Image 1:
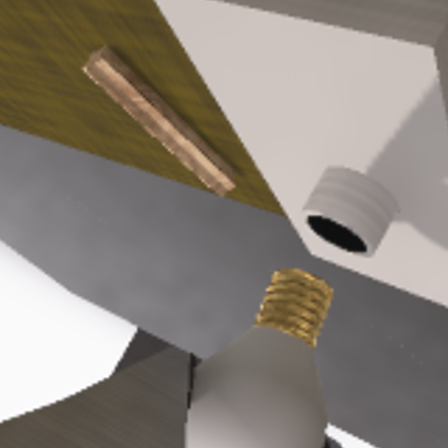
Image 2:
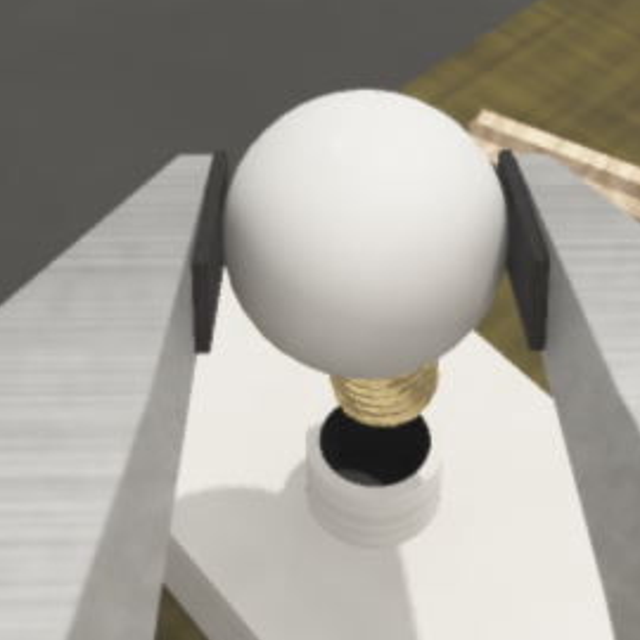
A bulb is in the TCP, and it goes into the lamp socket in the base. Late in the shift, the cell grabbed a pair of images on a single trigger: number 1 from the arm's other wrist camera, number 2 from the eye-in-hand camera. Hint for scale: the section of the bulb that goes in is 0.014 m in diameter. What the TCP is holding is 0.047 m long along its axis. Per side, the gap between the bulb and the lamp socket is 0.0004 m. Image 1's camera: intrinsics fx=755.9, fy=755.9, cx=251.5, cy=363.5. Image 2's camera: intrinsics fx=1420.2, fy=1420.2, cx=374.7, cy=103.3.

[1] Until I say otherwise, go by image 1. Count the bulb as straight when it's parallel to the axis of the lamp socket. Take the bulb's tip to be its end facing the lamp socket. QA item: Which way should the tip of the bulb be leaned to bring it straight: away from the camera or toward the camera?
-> The tip should be leaned 9° toward the camera.

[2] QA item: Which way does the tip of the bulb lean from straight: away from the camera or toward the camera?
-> The tip leans 9° away from the camera.

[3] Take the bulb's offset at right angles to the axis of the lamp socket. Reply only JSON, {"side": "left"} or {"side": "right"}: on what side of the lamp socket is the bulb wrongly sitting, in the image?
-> {"side": "left"}

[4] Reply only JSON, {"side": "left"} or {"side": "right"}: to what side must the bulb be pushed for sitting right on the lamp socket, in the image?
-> {"side": "right"}

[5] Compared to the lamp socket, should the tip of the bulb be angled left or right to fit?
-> Right.
